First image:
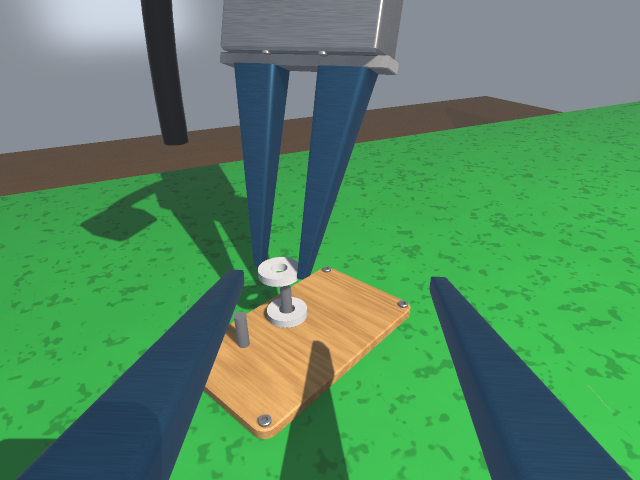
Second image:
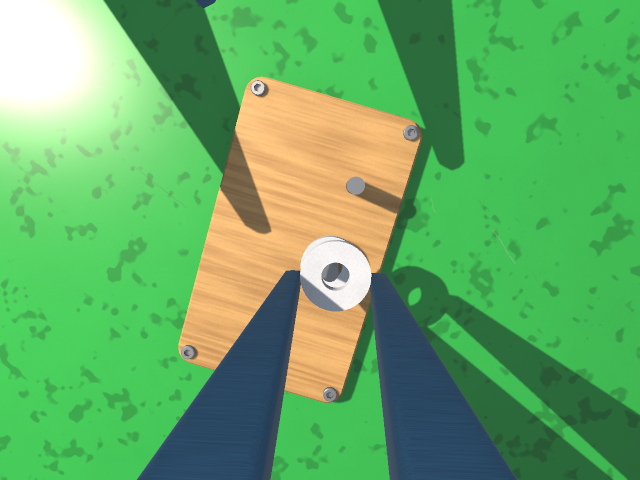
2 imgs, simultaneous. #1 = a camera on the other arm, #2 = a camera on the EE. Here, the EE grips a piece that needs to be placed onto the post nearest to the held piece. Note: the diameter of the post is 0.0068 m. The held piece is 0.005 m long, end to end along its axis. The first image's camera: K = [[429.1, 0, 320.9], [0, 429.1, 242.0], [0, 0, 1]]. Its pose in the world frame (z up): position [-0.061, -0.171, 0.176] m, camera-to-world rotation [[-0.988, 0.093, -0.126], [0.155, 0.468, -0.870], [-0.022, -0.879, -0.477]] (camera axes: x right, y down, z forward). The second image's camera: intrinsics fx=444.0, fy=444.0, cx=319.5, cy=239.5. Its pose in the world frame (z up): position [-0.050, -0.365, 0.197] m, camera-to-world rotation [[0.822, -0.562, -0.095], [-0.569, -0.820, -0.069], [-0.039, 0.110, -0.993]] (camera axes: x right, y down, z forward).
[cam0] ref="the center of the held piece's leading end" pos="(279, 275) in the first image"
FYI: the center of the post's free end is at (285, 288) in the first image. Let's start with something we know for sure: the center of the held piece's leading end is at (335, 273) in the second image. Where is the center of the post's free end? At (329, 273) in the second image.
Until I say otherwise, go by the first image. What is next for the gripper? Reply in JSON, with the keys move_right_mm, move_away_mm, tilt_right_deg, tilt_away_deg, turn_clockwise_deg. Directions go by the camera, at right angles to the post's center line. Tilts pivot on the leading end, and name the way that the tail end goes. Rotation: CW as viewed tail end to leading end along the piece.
{"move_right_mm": 2.8, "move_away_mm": 0.1, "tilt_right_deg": 0, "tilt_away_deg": 0, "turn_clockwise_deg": 0}
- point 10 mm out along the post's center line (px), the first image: (284, 274)
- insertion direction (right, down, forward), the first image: [0.02, 0.88, 0.48]
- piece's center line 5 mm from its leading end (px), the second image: (335, 276)
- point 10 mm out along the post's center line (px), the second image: (329, 278)
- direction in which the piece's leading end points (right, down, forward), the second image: [0.04, -0.11, 0.99]
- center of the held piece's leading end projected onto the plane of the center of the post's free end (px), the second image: (335, 269)
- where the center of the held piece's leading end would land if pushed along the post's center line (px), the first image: (280, 288)

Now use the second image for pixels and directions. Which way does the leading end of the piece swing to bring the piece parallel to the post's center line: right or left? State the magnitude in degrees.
0°
